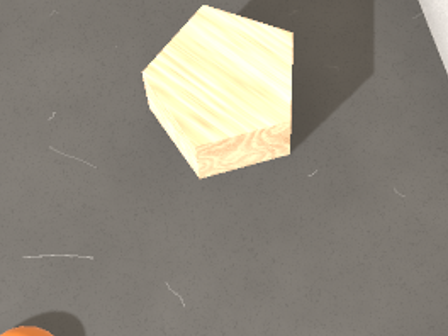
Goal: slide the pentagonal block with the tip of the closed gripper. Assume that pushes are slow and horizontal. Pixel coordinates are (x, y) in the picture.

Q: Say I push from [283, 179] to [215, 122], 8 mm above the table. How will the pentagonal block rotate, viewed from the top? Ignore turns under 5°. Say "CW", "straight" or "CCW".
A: CW
